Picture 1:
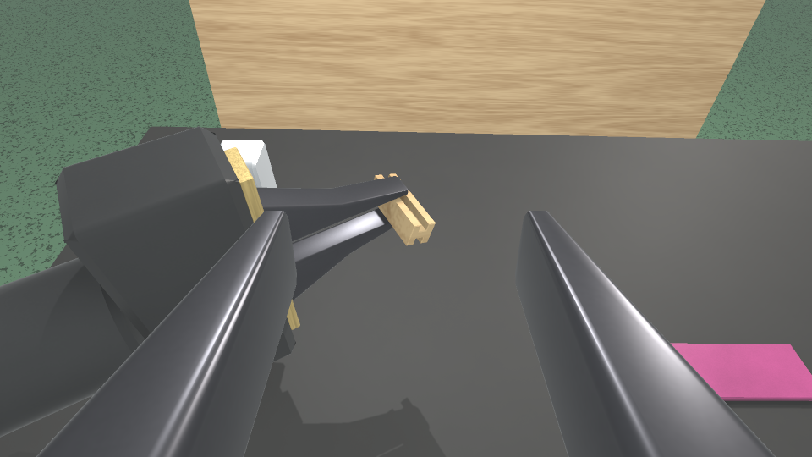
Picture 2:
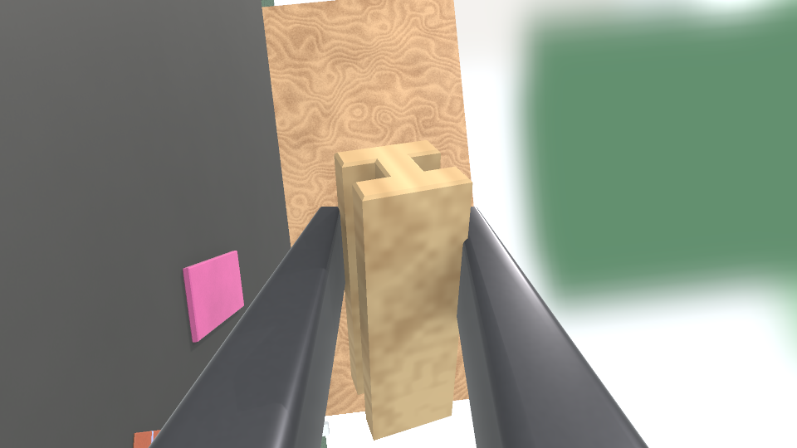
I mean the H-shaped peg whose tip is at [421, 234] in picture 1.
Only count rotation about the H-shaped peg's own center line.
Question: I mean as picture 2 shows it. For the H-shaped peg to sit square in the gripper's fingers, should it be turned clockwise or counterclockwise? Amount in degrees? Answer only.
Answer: Clockwise, 20°
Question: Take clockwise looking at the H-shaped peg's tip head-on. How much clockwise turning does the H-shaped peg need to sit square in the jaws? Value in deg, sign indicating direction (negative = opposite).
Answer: -20
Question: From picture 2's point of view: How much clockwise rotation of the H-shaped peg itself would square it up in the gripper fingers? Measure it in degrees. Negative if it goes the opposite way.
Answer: 20
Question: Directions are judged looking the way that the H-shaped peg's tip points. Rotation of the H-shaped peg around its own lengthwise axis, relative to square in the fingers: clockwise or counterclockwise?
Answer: Counterclockwise
